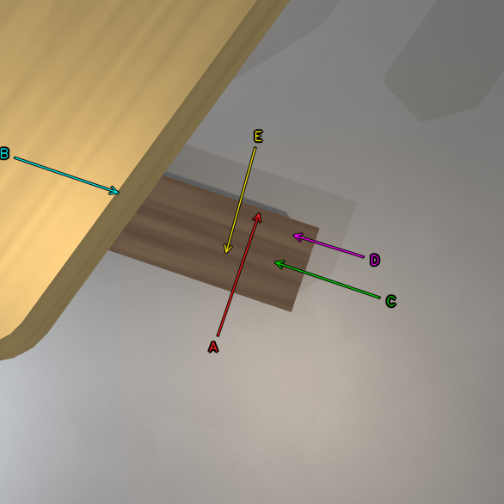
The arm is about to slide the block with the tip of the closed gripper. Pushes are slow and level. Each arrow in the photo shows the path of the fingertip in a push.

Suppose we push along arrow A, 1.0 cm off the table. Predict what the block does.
It slides, and turns counterclockwise by about 50° (seen from above).

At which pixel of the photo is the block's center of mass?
(192, 234)

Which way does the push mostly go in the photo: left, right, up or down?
up

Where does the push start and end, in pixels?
From (217, 335) to (258, 214)
